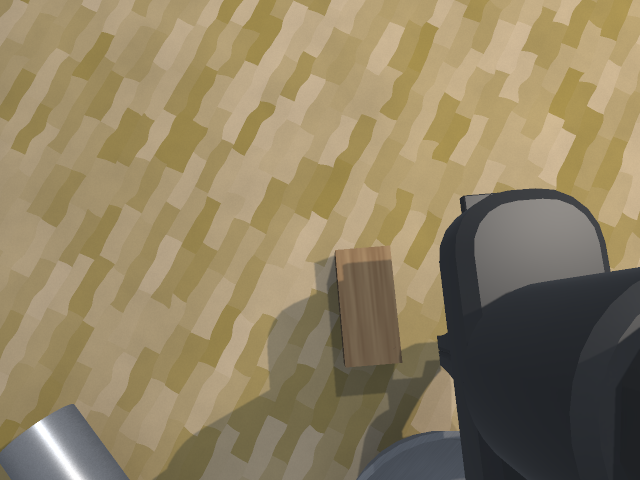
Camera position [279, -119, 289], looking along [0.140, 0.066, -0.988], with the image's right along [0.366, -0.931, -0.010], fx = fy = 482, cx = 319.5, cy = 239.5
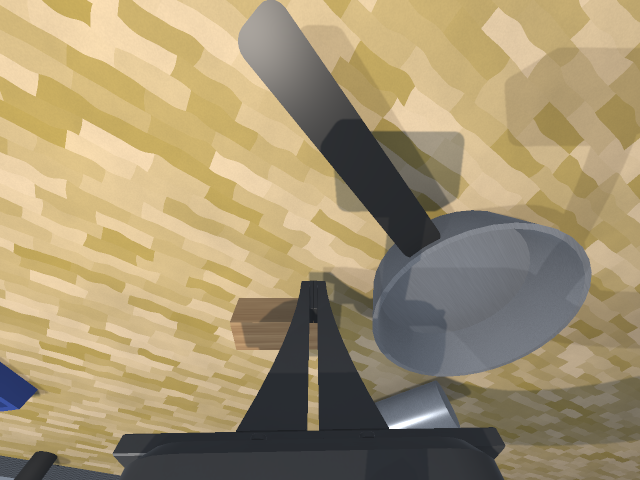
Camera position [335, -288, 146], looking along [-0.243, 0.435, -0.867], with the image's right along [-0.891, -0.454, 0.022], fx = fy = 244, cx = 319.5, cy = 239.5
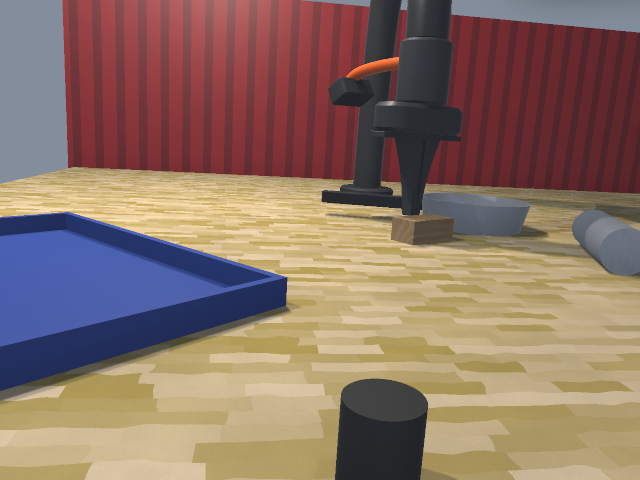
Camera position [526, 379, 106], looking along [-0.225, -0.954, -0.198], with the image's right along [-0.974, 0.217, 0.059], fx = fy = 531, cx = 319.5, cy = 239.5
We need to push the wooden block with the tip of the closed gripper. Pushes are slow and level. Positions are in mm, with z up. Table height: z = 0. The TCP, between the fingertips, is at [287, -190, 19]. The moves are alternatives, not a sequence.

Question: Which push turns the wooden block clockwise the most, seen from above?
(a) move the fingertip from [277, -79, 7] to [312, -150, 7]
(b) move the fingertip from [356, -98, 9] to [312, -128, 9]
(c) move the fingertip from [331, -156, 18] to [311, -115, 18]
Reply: (a)

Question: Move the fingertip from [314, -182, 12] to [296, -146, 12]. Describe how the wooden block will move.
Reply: It slides along with almost no turn.

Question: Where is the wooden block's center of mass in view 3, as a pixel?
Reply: [422, 228]
